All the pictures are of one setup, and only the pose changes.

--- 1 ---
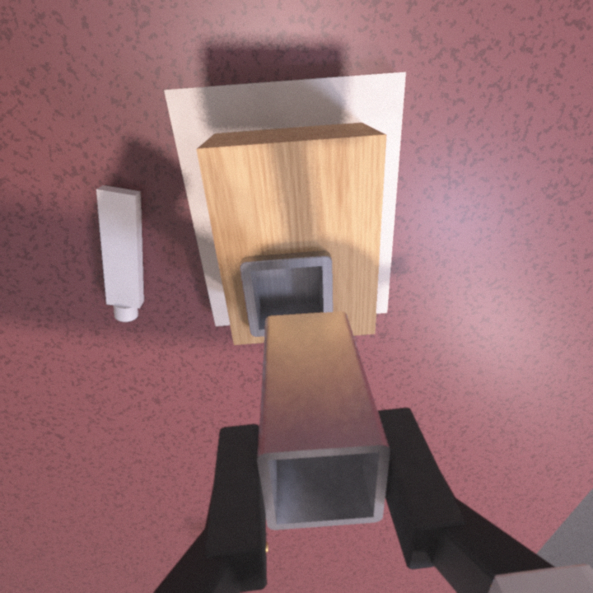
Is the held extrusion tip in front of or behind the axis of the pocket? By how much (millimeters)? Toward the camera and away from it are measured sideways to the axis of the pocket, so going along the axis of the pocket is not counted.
behind, 3.8 mm
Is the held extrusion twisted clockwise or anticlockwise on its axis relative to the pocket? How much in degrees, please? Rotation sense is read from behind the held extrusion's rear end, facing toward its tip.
clockwise, 1°
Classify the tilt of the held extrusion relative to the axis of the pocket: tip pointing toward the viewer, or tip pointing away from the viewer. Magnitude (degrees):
away, 2°
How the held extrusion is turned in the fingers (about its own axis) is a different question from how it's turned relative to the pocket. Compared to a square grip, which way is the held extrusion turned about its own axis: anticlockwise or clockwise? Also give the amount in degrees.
0°
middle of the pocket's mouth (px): [289, 299]

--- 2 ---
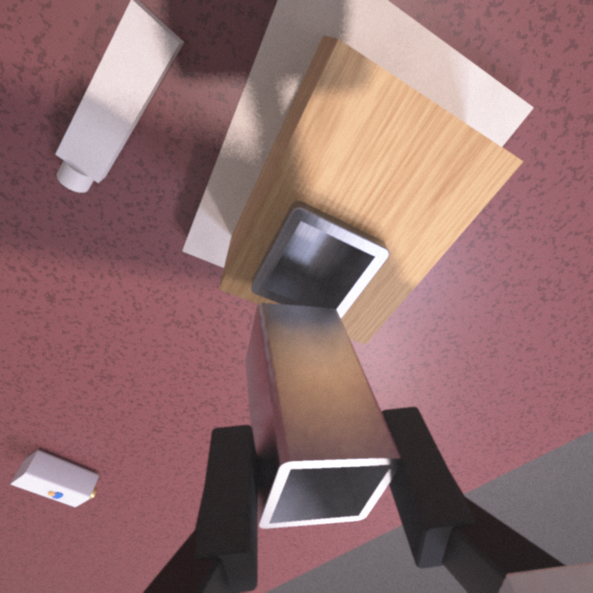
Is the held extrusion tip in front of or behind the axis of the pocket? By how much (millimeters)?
behind, 18.9 mm
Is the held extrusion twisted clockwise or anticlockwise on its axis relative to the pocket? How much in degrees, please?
anticlockwise, 14°
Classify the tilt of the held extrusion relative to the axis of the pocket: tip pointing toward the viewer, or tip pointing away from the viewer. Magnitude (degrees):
0°
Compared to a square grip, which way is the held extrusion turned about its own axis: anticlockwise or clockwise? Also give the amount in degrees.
clockwise, 16°
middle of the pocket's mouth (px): [318, 272]

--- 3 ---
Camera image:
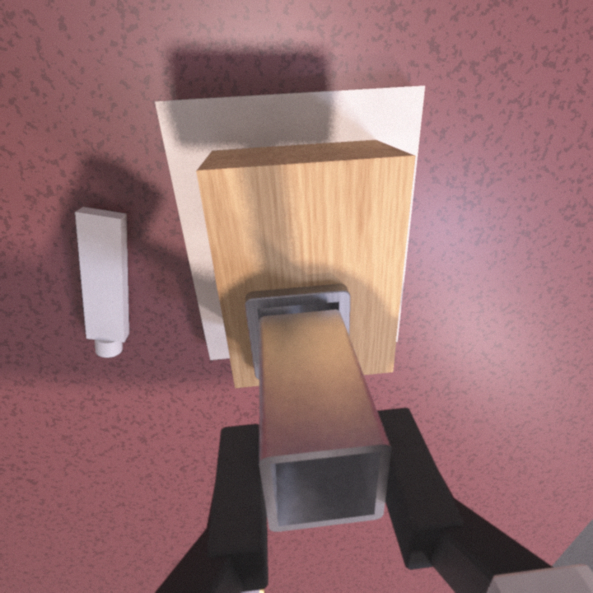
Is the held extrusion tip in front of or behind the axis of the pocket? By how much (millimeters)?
0.0 mm
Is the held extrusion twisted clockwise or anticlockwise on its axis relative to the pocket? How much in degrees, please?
0°
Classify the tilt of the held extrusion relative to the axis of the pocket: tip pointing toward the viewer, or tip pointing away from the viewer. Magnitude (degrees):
0°
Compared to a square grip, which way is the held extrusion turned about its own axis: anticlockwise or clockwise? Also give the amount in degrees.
0°
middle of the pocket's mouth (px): [300, 338]

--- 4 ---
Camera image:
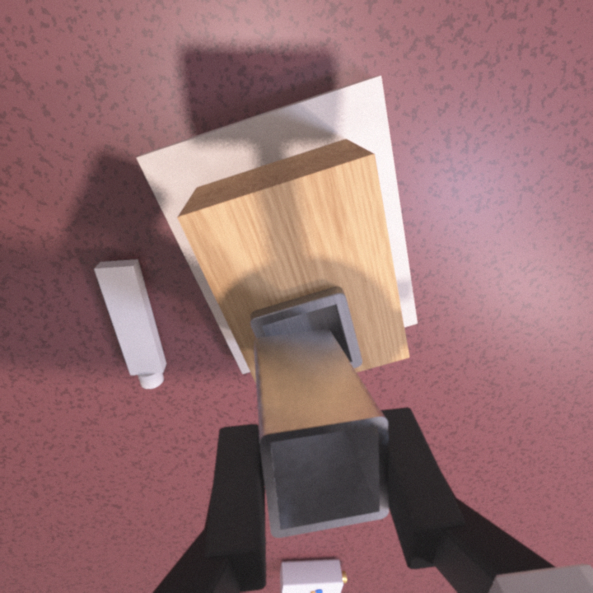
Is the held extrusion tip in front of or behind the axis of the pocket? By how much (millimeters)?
behind, 2.1 mm
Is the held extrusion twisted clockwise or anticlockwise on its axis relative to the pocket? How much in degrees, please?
clockwise, 13°
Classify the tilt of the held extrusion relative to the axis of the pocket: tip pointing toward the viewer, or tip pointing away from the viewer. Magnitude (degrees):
away, 13°
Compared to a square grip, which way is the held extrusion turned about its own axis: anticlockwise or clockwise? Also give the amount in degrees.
0°
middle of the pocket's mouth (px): [309, 344]

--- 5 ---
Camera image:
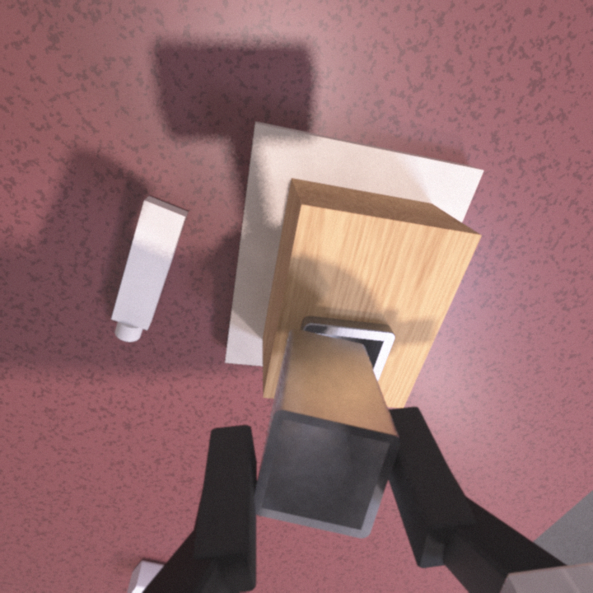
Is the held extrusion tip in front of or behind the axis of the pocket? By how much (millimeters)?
in front, 9.9 mm
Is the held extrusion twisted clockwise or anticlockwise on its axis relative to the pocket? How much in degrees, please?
clockwise, 2°
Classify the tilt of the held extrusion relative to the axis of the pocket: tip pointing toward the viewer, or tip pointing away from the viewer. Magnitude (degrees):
away, 17°
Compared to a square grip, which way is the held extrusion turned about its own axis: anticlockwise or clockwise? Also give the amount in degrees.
clockwise, 17°
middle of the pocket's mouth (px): [340, 365]

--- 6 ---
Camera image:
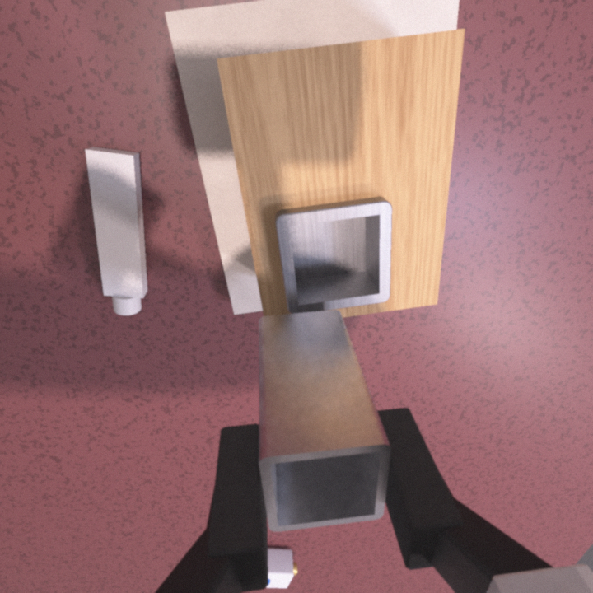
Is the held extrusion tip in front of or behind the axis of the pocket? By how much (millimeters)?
behind, 27.1 mm
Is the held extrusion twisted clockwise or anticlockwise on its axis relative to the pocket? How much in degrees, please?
clockwise, 3°
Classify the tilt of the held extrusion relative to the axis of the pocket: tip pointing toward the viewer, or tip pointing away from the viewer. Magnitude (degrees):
0°
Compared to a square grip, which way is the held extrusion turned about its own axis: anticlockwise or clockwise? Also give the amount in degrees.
0°
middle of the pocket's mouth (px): [337, 262]

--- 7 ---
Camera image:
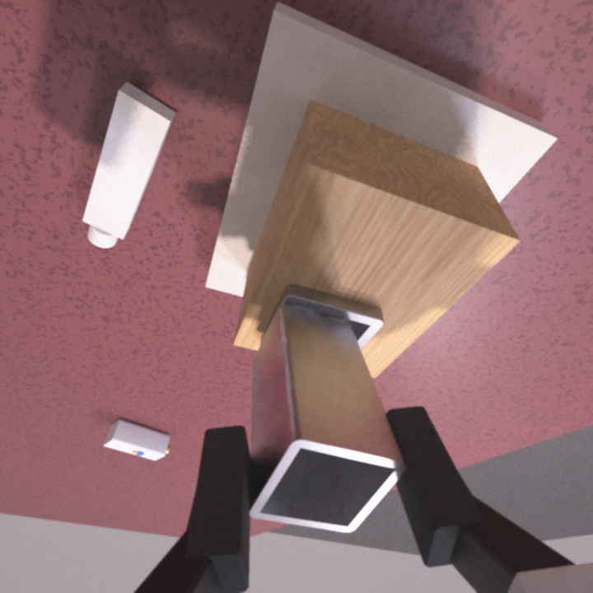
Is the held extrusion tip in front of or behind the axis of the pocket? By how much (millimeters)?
in front, 3.3 mm
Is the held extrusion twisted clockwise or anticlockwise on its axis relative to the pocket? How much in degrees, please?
clockwise, 5°
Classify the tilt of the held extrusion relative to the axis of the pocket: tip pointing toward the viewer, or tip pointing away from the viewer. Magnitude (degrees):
away, 18°
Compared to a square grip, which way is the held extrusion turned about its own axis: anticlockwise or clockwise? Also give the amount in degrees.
clockwise, 27°
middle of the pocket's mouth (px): [318, 337]
